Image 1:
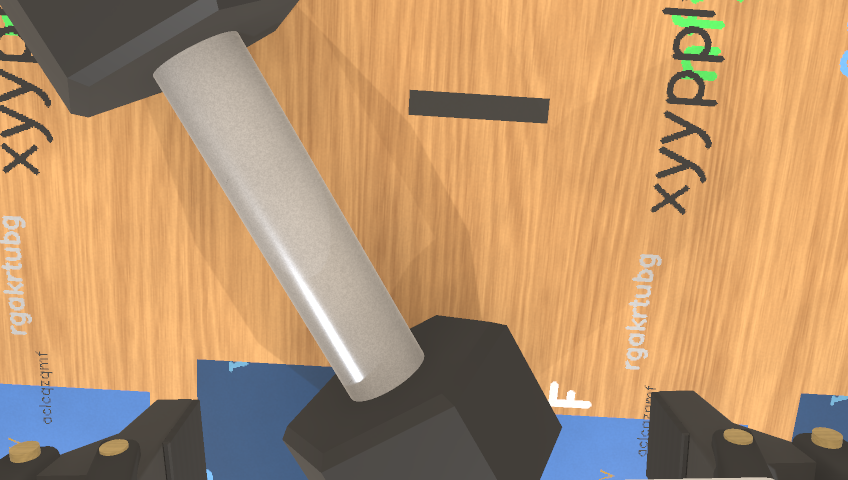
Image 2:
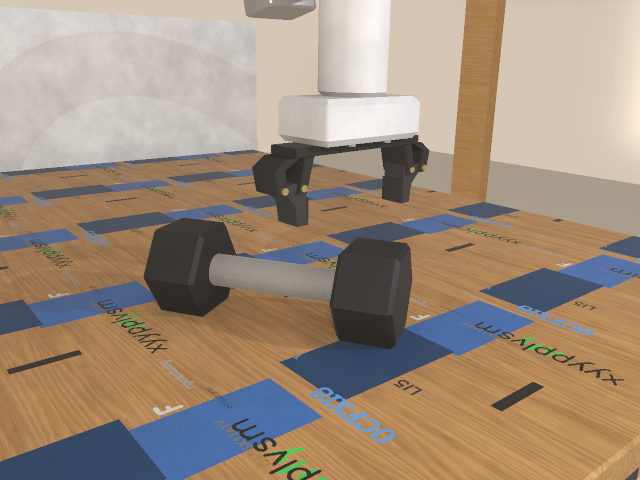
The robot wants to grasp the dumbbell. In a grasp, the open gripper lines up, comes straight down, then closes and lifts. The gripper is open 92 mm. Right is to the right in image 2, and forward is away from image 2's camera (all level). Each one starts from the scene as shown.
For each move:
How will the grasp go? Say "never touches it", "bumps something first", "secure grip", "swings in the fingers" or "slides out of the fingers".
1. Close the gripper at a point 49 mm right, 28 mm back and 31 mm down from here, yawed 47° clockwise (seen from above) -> bumps something first
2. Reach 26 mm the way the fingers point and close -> slides out of the fingers
